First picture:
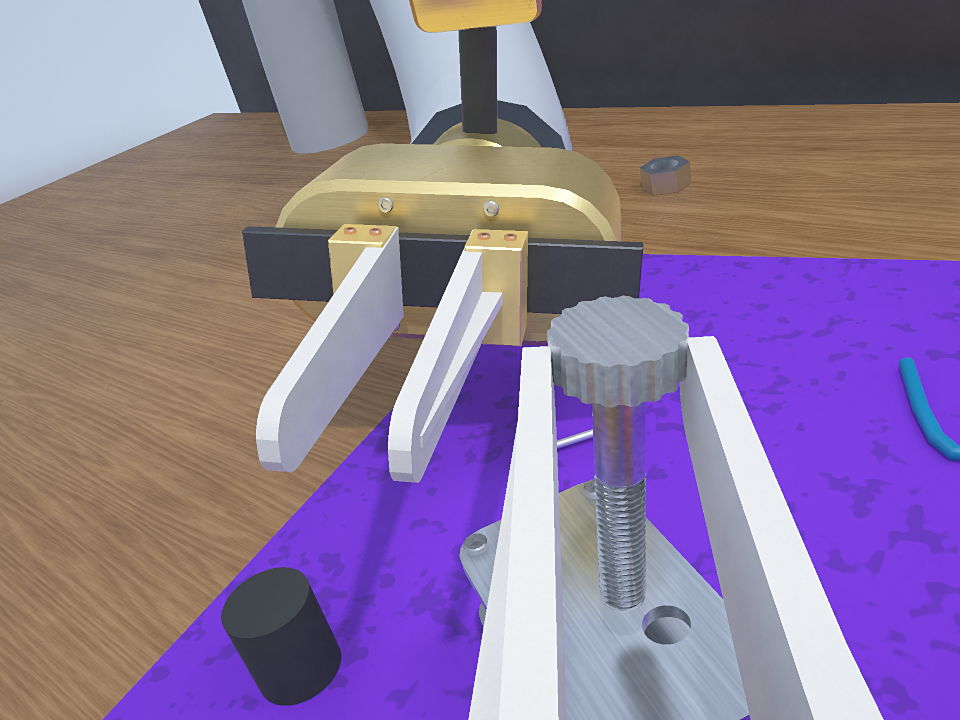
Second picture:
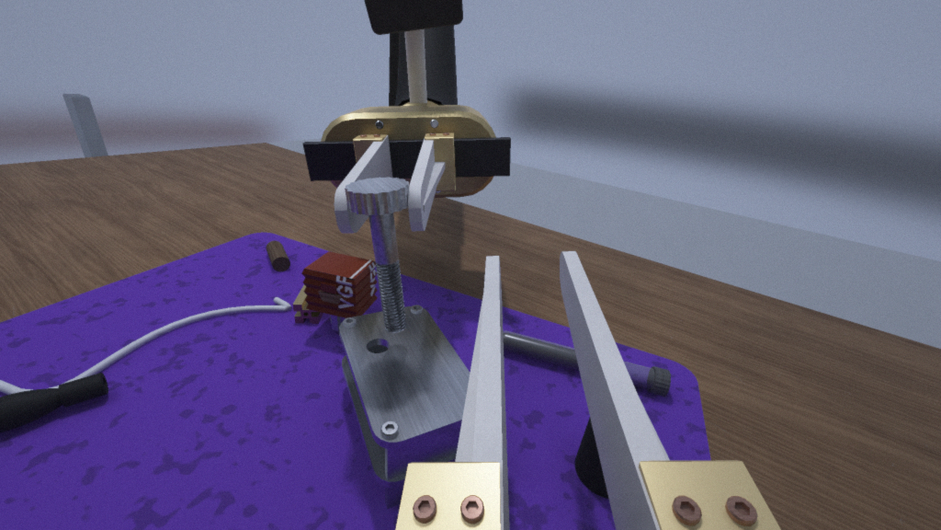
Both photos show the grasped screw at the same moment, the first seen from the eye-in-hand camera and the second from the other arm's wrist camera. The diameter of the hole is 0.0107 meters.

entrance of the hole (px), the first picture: (666, 624)
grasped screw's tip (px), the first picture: (622, 594)
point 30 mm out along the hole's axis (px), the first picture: (650, 525)
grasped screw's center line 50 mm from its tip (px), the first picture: (618, 405)
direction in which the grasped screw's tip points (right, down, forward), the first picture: [0.10, 0.84, 0.54]
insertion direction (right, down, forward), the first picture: [0.22, 0.83, 0.51]
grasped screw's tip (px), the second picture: (395, 326)
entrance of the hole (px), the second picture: (378, 345)
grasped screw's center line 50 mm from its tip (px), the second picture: (382, 224)
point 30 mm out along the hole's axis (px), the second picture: (377, 291)
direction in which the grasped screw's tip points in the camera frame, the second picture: [0.02, 0.89, 0.45]
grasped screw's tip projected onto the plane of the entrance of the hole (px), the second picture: (395, 346)
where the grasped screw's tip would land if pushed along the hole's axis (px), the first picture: (629, 629)
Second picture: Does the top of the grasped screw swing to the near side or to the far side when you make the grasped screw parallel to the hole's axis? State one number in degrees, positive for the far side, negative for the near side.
-1
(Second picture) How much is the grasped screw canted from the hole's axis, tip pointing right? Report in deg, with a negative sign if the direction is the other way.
7
